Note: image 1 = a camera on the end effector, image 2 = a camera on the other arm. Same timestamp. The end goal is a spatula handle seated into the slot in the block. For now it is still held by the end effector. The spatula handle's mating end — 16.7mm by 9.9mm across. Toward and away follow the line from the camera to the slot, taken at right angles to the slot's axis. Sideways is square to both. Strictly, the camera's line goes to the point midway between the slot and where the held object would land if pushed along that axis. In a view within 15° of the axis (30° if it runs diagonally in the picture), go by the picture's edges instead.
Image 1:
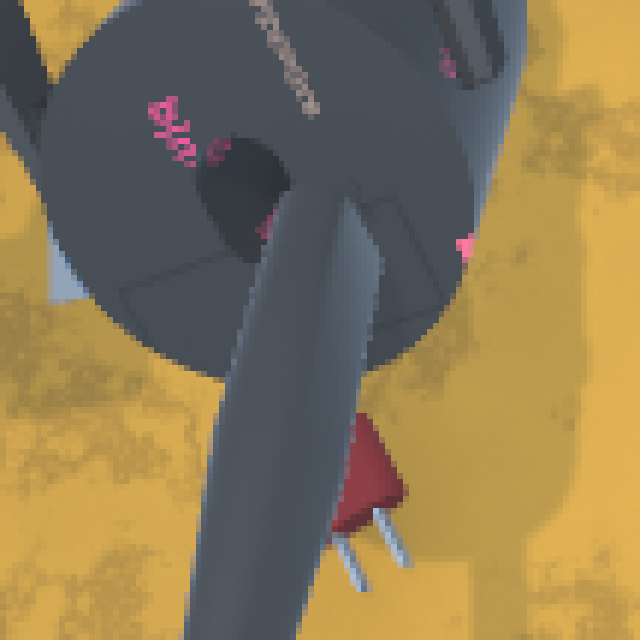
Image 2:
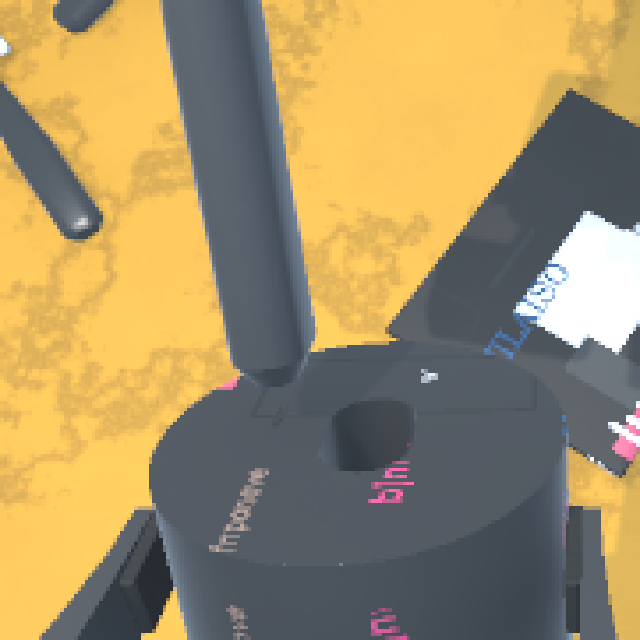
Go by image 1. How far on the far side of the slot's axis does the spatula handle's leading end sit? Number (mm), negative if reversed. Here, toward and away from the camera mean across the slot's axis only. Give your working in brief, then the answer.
Image 1: leading end at (332, 223), slot at (252, 203)
Image 2: leading end at (279, 373), slot at (369, 433)
Let g be the gap along the axis, d the offset away from image 1's camera, and s the offset to the right in image 1
s ≈ 10.1 mm
In image 1 it looks -2.7 mm out along the axis: 0.48 g + 0.87 d - 0.04 s = -2.7
In image 2 it looks 10.2 mm out along the axis: 0.85 g + 0.24 d + 0.47 s = 10.2
Solving: g = 8.5 mm, d = -7.3 mm
Answer: -7.3
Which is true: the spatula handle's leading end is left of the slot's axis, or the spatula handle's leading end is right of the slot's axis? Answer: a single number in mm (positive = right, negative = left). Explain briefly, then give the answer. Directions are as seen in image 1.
Leading end at (332, 223), slot at (252, 203)
Gap along the axis ≈ 8.5 mm
Pushed straight in, it lands at (345, 195)
Its miss has a component of 79.4 px right
Scale that way ≈ 7.83 px/mm
Offset = 79.4 / 7.83 = 10.1 mm
Answer: 10.1
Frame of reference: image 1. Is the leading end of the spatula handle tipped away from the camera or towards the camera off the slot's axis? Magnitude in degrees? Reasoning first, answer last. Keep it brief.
Leading end at (332, 223)
50 mm back along its center line: (275, 473)
If it were straight, that would be at (235, 439)
The difference has a component of 14.8 px away from the camera
At about 8.06 px/mm, that's 14.8 / 8.06 = 1.8 mm
Its rear end leans asin(1.8 / 50) = 2° that way, so its leading end points towards the camera
Answer: 2° towards
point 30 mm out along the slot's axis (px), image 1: (191, 313)
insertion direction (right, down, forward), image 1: [0.05, -0.51, 0.86]
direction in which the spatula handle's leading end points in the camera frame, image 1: [-0.02, -0.58, 0.82]
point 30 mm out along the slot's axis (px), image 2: (343, 237)
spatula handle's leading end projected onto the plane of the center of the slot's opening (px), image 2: (288, 423)
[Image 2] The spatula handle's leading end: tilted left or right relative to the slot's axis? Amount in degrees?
1° right
